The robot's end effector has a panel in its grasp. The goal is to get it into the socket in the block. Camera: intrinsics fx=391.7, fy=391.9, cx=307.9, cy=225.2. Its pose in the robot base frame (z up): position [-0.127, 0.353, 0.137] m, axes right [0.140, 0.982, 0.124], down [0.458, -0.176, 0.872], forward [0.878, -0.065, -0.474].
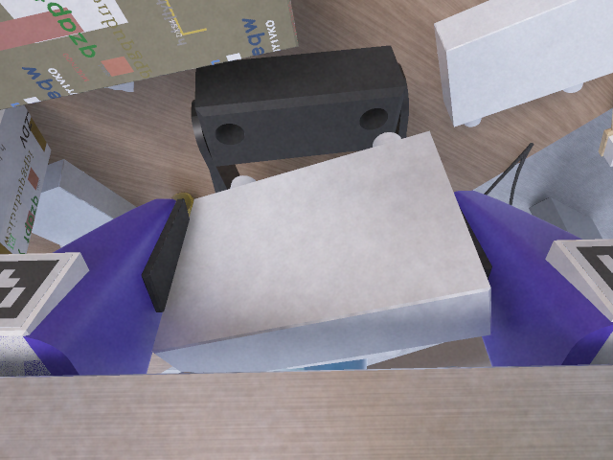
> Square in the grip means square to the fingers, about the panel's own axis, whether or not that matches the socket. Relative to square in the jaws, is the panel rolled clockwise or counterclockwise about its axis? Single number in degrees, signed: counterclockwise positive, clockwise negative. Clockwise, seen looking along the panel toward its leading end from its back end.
18.0

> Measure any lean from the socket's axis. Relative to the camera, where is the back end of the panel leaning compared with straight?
Toward the camera

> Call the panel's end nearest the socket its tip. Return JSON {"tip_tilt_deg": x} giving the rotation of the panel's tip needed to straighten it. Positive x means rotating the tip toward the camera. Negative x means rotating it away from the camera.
{"tip_tilt_deg": 13.2}

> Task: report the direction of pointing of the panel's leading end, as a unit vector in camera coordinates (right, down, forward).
[-0.01, -0.73, 0.69]

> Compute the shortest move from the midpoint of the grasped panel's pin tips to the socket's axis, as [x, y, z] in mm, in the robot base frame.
[-3.0, -1.0, -0.1]

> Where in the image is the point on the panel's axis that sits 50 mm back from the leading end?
(316, 311)

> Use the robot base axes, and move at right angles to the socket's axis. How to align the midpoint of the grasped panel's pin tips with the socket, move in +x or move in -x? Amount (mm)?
-x, 3.0 mm

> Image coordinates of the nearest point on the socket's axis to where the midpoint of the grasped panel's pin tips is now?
(308, 159)

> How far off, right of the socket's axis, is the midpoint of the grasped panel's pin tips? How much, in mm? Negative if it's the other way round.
1.1

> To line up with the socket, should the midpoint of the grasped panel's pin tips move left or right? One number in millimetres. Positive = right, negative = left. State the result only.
-1.1

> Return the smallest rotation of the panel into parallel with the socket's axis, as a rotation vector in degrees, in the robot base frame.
[-5, 13, 0]

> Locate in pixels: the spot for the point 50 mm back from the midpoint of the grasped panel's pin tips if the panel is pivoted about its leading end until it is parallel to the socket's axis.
(341, 329)

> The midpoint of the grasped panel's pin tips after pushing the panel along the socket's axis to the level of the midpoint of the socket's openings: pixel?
(307, 133)

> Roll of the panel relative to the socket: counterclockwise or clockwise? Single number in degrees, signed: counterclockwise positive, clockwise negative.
18.0

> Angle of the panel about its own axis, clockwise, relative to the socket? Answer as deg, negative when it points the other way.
-18.0

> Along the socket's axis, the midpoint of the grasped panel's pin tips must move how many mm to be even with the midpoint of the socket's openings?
13.2 mm

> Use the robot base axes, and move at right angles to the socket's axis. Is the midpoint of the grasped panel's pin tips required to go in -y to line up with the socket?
Yes

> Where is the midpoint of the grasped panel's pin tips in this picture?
(312, 165)

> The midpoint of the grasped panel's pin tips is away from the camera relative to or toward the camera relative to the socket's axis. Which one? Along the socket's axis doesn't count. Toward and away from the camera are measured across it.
Away

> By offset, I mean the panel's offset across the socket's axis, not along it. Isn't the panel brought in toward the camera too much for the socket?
No

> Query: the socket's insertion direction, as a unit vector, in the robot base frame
[0.04, -0.01, -1.00]

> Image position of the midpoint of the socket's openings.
(302, 126)
